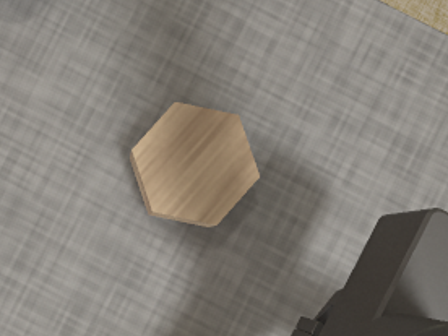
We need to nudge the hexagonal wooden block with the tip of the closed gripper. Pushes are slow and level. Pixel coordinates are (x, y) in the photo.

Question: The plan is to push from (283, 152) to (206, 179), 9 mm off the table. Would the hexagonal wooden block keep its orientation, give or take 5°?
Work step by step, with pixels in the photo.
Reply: In the photo, it goes mostly left.
The center of mass is at (192, 166).
The push's line passes below the center of mass.
Pushing left, below the center of mass, turns it clockwise.
Answer: No
